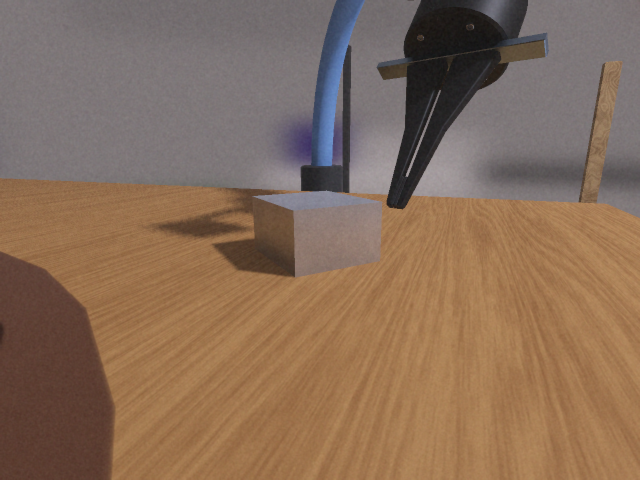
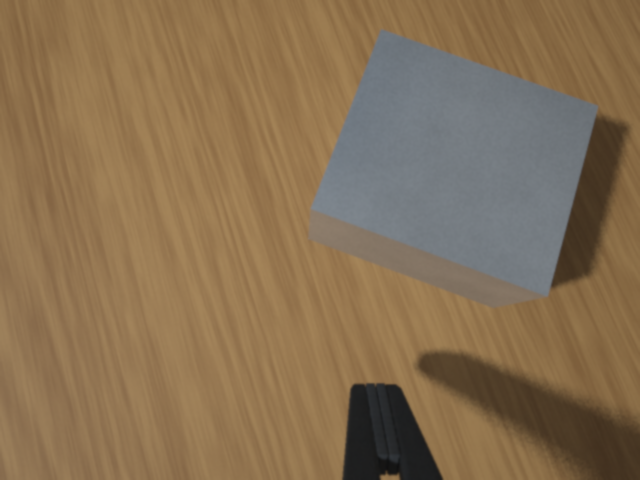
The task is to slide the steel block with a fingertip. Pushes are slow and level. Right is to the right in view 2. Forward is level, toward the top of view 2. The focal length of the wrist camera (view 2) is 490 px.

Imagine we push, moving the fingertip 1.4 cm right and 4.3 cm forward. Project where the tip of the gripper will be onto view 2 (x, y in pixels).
[427, 212]

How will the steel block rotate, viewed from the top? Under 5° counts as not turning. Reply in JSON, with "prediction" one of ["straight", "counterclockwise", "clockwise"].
{"prediction": "straight"}

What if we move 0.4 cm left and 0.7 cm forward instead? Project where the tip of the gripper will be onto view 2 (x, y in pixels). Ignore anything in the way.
[357, 361]

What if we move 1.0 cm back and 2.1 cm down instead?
[363, 424]

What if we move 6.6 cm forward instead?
[368, 128]
